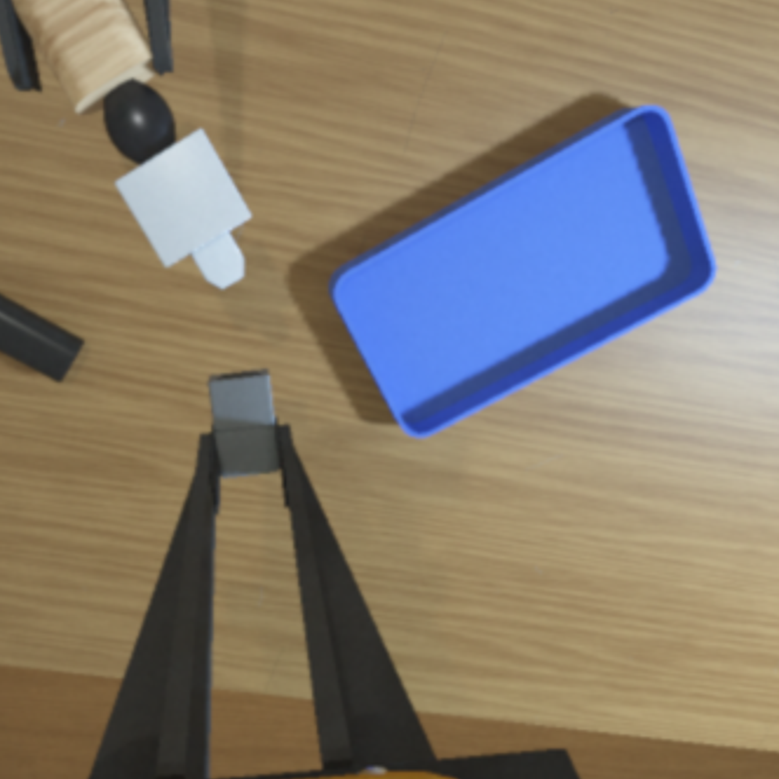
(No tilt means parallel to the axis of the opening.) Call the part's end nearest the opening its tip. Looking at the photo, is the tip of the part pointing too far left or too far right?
It's pointing too far right.

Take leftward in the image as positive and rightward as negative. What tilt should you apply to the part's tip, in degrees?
24°

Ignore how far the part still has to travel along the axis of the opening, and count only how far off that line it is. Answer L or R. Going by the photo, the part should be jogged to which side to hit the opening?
L

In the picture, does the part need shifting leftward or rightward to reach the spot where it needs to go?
It needs shifting leftward.
